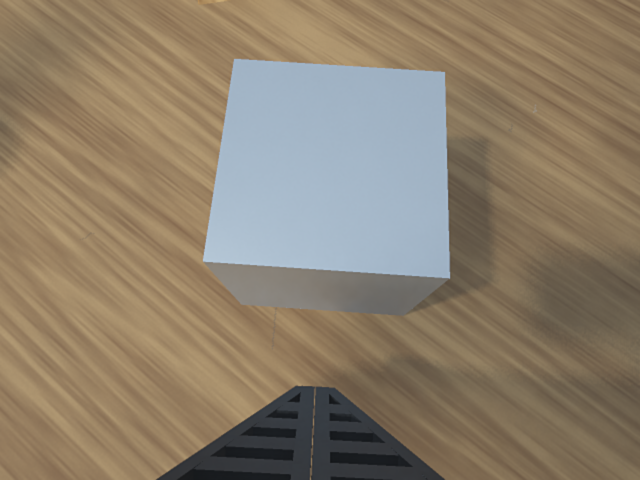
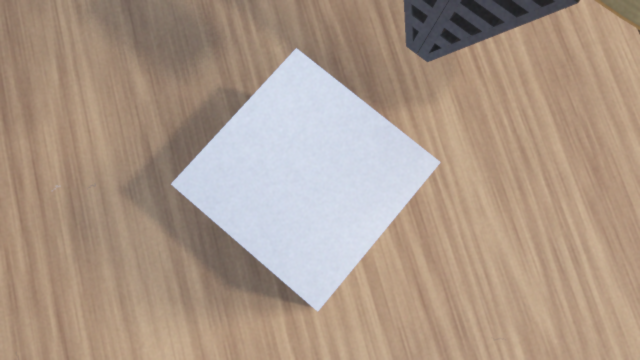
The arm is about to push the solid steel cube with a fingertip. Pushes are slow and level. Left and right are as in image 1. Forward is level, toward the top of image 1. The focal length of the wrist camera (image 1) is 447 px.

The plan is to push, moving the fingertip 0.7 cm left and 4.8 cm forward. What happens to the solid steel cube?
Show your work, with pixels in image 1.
The push goes from (313, 417) to (288, 225).
In image 1, it goes mostly up.
The center of mass is at (329, 203). Projected to the push's height, it's at (331, 177).
The push's line passes left of the center of mass.
Pushing up, left of the center of mass, turns it clockwise.
Answer: It slides, and turns clockwise by about 10° (seen from above).

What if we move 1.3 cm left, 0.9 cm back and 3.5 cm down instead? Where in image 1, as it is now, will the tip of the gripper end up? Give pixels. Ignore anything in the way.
(271, 443)
